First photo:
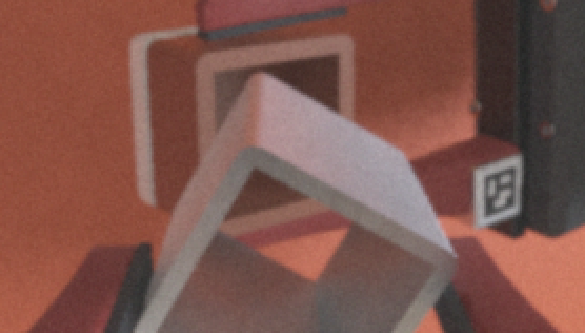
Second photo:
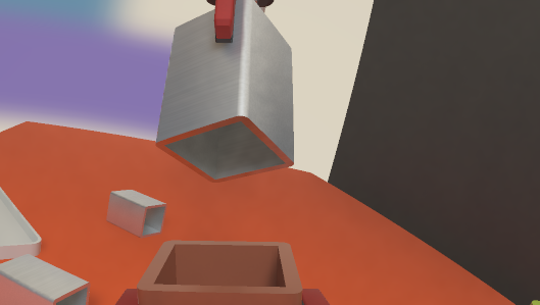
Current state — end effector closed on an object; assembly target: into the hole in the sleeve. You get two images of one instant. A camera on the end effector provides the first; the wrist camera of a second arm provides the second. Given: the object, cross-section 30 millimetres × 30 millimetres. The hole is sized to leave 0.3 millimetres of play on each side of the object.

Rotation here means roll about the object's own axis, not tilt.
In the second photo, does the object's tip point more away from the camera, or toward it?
Toward
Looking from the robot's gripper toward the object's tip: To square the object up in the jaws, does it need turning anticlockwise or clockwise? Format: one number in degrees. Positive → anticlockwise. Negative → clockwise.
+31
